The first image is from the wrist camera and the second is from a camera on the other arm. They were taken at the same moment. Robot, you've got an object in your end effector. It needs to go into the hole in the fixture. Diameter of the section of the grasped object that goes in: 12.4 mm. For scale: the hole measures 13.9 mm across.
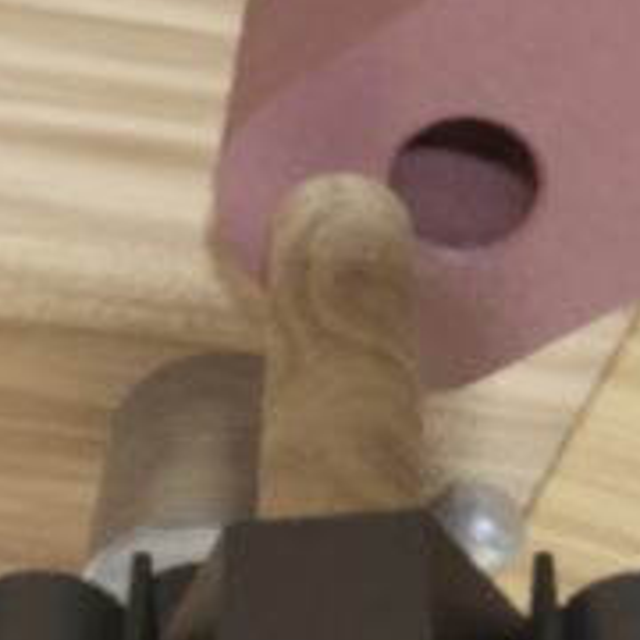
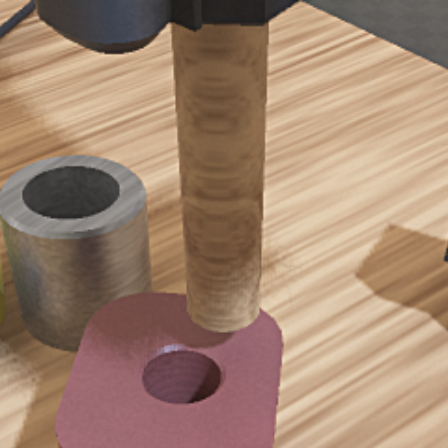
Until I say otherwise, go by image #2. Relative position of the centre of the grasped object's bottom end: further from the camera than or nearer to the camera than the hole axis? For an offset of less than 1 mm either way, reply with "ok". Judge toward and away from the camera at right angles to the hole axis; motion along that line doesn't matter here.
further
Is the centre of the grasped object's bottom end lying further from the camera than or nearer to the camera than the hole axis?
further
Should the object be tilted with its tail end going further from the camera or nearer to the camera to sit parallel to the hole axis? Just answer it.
further
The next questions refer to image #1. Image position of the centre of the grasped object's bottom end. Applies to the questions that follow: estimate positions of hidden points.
(342,236)
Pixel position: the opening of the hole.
(463,190)
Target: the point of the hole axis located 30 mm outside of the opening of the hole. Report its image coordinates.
(465,397)
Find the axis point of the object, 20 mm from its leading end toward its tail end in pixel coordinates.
(342,376)
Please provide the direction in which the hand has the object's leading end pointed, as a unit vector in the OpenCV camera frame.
[0.00, -0.71, 0.70]
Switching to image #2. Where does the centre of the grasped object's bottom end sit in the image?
(223,307)
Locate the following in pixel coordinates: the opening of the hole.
(181,373)
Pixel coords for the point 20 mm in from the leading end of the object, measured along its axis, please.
(222,200)
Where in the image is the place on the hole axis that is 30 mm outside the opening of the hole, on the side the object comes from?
(176,212)
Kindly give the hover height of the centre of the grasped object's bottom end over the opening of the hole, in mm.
8
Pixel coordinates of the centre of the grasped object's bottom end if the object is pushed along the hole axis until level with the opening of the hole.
(223,343)
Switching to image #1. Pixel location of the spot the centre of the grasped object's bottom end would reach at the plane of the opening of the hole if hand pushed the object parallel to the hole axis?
(346,188)
